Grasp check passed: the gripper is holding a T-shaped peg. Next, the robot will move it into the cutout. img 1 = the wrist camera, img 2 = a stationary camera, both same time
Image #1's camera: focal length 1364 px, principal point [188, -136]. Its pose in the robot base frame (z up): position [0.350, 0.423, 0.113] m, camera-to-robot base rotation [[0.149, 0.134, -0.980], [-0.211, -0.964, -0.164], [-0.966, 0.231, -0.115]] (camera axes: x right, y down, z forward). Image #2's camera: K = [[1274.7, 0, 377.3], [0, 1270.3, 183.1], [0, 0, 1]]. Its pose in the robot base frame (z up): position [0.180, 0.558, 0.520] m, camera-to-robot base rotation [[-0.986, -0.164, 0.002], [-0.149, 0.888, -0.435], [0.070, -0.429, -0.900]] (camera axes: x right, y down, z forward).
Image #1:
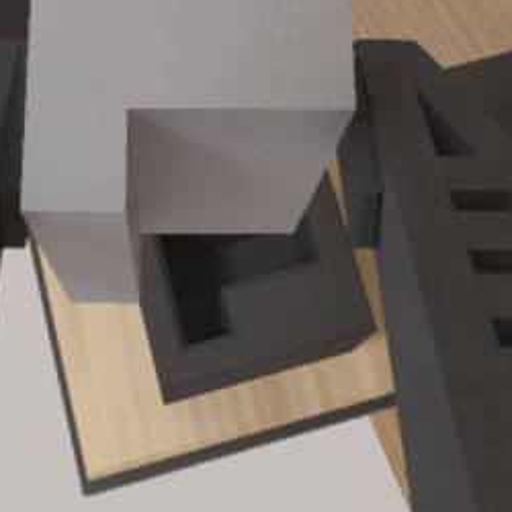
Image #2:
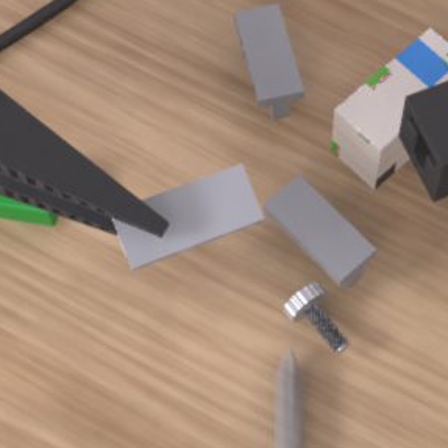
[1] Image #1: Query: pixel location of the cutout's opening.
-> [239, 248]
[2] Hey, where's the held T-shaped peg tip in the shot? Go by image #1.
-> [183, 190]
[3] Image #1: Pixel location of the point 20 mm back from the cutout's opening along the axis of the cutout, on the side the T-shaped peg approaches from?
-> [246, 223]
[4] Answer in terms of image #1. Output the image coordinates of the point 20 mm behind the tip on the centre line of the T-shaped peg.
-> [185, 144]
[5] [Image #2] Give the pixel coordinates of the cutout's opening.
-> [419, 150]
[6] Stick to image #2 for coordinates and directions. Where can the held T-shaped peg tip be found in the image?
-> [250, 196]
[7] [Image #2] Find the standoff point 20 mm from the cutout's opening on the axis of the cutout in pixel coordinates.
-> [370, 169]
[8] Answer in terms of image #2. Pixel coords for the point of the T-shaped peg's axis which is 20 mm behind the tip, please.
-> [198, 216]
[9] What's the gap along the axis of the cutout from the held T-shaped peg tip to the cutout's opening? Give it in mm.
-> 66.5 mm
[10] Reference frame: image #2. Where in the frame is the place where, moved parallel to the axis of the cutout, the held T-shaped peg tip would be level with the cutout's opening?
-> [418, 132]
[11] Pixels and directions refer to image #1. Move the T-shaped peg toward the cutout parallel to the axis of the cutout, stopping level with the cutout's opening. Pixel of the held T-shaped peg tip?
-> [181, 286]
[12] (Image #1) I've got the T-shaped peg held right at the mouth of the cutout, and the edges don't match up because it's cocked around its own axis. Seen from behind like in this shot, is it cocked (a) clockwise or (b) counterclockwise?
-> a
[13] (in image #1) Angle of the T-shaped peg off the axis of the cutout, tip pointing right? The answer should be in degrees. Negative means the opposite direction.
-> 0
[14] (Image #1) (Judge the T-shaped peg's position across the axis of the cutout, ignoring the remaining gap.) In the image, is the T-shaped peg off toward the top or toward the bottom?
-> Bottom
